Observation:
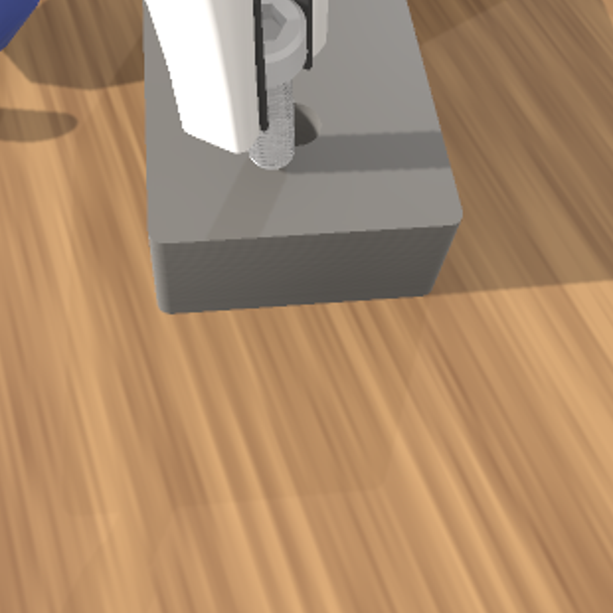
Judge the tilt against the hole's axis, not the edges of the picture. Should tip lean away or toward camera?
toward

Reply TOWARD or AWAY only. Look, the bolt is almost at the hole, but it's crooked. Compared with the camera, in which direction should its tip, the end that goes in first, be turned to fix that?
TOWARD

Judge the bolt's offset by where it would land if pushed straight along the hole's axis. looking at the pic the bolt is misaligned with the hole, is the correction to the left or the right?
to the right

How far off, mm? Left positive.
3.4 mm

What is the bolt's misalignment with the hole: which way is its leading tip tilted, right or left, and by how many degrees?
Right, 5 degrees

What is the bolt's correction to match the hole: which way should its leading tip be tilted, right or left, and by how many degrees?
Left, 5 degrees

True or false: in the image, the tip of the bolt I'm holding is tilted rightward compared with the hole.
True

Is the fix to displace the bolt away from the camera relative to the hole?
Yes
